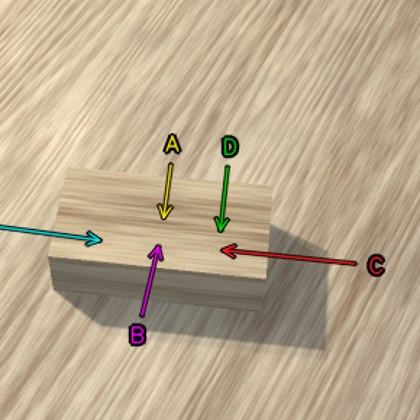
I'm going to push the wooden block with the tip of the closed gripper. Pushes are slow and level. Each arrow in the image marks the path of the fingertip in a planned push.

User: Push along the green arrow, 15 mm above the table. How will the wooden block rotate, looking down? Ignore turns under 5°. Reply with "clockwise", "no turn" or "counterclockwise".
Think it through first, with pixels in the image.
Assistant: The push goes from (227, 166) to (220, 230).
In the image, it goes mostly down.
The center of mass is at (162, 238).
The push's line passes right of the center of mass.
Pushing down, right of the center of mass, turns it clockwise.
Answer: clockwise
